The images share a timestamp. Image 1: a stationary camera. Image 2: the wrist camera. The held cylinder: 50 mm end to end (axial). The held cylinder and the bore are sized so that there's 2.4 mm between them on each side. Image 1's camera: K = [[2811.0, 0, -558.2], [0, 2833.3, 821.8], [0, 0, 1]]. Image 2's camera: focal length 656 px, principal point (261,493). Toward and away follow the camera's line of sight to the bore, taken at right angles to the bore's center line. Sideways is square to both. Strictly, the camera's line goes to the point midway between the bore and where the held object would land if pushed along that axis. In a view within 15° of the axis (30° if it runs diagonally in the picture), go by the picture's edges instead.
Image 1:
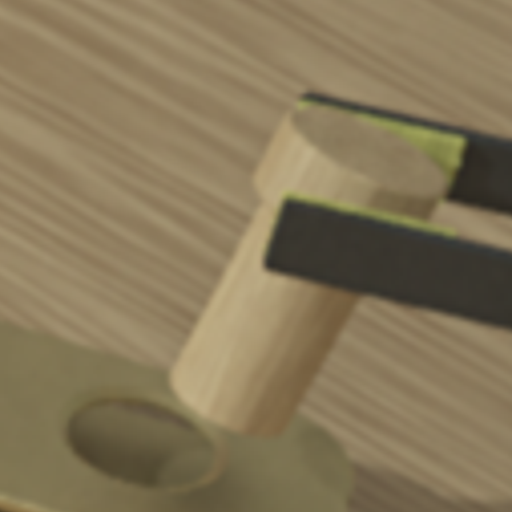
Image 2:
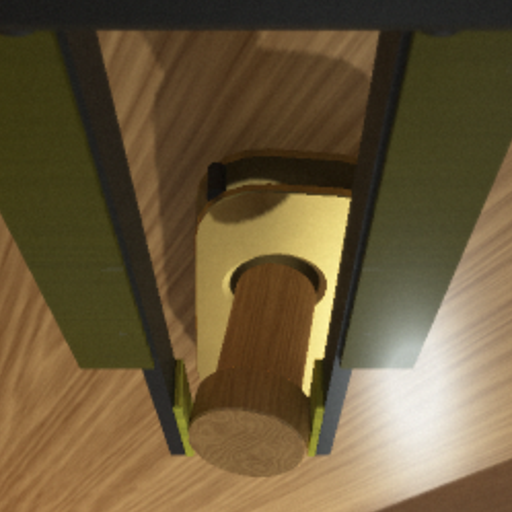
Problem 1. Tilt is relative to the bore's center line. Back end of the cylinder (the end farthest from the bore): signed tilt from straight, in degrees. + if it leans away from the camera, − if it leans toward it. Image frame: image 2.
-10°

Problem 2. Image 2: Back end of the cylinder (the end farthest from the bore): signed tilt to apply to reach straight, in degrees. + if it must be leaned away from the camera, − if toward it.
10°

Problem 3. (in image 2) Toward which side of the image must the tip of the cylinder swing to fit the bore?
Left

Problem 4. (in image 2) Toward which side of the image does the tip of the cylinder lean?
Right

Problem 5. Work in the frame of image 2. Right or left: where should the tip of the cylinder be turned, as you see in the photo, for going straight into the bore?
left

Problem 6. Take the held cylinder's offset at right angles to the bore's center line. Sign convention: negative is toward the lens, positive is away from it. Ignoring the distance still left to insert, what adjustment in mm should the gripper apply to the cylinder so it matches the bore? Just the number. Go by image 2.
12.2

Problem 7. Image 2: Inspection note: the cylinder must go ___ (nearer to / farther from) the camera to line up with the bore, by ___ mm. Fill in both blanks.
Farther from, 12.2 mm
